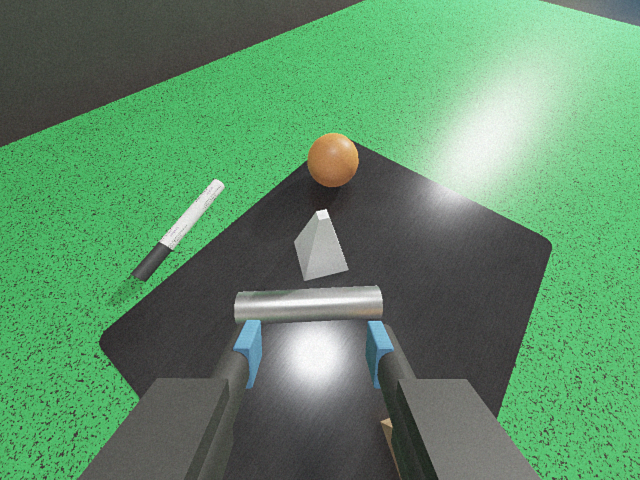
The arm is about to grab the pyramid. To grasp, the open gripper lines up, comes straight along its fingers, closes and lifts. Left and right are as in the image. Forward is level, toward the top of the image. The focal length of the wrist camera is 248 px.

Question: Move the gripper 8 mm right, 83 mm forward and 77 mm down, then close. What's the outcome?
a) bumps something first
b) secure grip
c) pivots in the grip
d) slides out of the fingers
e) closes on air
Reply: e
